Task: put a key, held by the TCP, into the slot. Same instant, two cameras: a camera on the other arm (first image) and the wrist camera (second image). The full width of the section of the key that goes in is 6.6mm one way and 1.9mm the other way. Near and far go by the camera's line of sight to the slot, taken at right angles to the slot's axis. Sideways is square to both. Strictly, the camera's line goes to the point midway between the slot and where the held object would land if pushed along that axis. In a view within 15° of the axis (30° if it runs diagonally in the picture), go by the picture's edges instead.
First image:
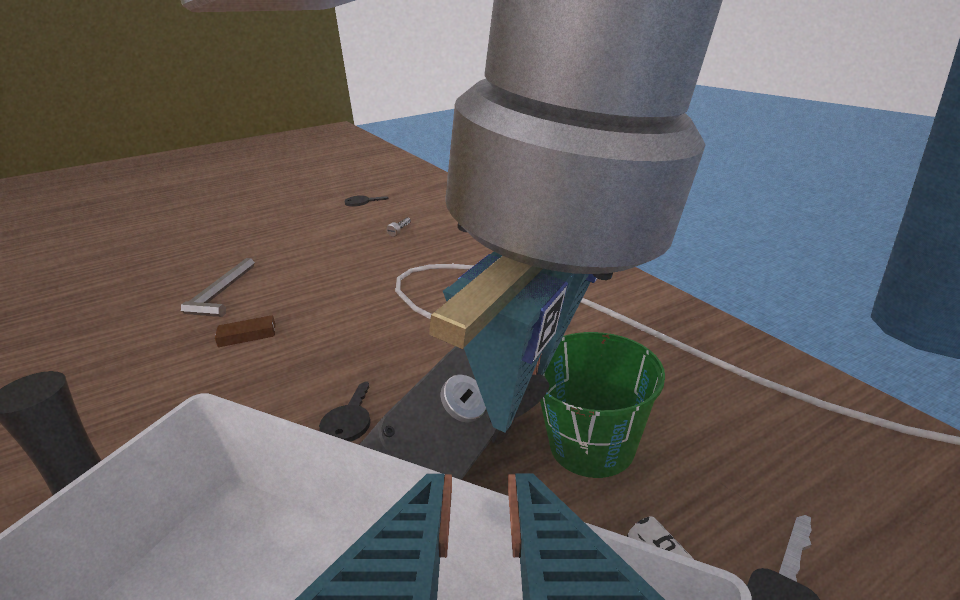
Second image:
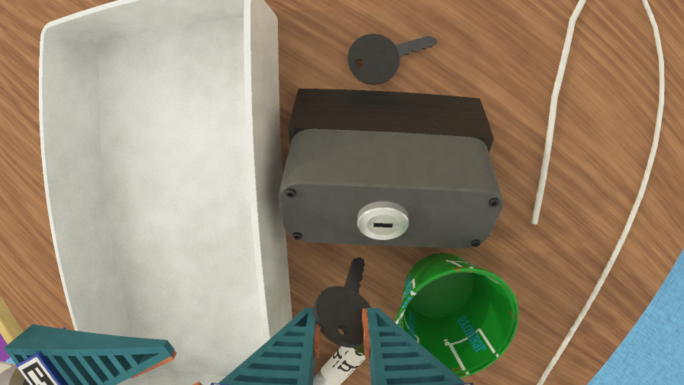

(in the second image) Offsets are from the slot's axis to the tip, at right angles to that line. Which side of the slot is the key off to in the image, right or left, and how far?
Left, 8.9 mm
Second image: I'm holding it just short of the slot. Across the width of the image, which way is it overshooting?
To the left.
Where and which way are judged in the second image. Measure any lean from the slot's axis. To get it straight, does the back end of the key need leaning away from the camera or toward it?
Away from the camera
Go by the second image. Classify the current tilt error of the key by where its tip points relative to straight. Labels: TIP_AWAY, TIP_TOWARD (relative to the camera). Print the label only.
TIP_AWAY
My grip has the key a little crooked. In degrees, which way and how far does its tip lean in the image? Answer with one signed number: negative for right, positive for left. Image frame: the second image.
-8°
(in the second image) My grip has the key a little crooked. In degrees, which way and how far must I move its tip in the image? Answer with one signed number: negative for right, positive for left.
8°
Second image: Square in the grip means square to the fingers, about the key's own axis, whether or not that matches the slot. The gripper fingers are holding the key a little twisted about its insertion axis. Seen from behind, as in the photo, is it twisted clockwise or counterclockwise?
Clockwise
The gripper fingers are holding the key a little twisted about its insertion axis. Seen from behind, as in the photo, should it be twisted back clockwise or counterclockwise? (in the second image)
Counterclockwise
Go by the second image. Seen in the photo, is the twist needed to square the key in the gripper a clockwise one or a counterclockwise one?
It's a counterclockwise twist.
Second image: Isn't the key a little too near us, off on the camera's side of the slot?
No
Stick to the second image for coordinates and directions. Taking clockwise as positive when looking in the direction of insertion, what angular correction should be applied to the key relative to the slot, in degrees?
-26°
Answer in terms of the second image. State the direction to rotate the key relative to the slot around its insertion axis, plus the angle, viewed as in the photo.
counterclockwise, 26°
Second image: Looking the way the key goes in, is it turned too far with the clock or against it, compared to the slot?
With it
